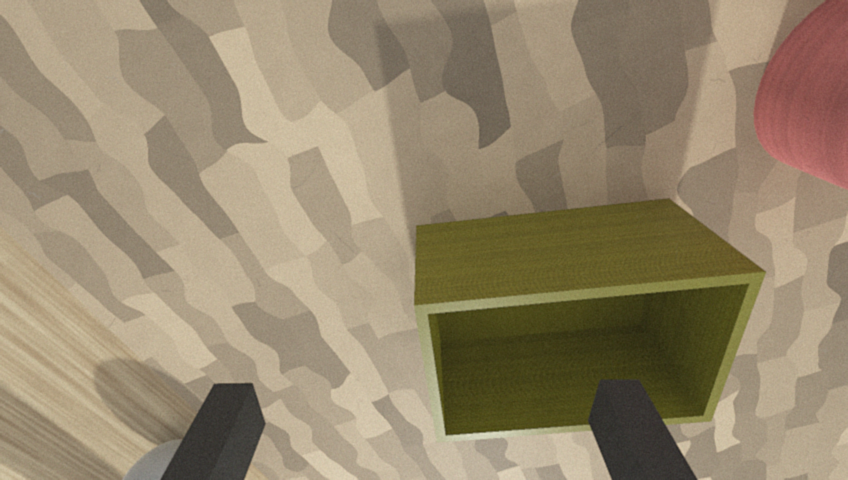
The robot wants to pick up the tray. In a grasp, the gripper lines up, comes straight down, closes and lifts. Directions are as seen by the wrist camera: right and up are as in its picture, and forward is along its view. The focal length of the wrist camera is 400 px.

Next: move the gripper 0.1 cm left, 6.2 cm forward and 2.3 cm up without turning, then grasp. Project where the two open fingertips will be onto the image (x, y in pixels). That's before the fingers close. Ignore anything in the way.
[319, 285] and [528, 284]

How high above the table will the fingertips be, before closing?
2.3 cm

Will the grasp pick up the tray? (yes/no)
yes

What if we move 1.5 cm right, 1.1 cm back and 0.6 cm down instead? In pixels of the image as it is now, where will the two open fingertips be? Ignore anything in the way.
[306, 441] and [674, 438]

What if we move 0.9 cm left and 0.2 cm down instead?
[228, 407] and [559, 404]
